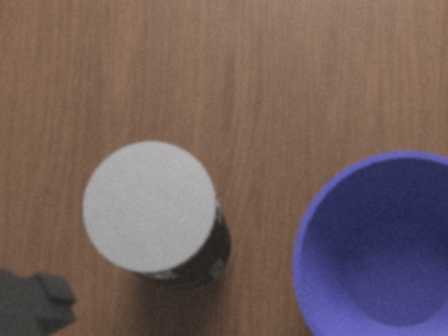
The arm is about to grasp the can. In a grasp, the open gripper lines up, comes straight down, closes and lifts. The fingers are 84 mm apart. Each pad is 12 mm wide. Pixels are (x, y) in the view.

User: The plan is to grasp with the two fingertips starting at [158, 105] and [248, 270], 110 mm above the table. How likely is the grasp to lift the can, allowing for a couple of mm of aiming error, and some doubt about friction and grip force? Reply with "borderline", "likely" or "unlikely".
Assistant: borderline
